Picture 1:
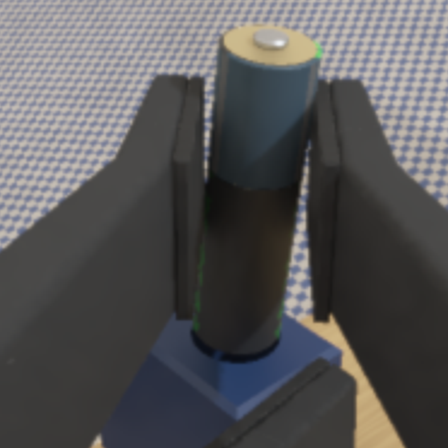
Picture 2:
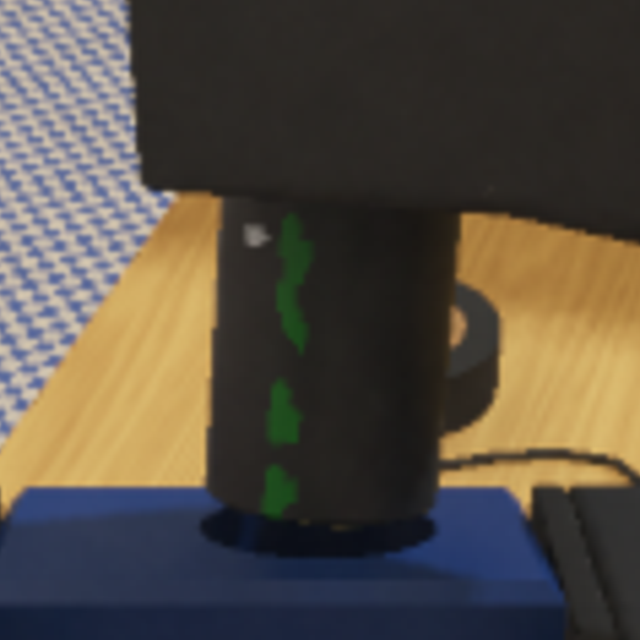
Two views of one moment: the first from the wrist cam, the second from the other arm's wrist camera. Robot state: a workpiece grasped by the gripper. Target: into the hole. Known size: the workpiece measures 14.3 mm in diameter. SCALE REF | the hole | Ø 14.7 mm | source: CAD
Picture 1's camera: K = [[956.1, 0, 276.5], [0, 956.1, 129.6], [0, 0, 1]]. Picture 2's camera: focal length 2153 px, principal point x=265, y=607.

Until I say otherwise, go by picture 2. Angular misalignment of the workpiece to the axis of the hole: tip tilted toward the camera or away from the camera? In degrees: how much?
0.0°
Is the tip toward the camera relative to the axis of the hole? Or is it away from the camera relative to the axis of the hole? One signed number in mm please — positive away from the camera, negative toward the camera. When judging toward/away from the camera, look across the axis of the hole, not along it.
0.0
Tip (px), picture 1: x=236, y=325
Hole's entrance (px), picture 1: x=235, y=333
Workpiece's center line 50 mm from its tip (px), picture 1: x=270, y=43
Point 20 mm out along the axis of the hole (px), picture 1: x=242, y=229
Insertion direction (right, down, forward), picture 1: [-0.07, 0.89, 0.45]
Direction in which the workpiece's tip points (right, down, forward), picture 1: [-0.11, 0.87, 0.49]
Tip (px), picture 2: x=320, y=498
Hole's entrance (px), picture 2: x=318, y=526
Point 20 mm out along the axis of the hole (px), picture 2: x=320, y=194
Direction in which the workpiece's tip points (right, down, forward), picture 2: [-0.06, 0.95, 0.29]
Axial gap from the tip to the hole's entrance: 1.7 mm
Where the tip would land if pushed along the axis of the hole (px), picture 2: x=320, y=526
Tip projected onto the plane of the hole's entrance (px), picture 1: x=236, y=333
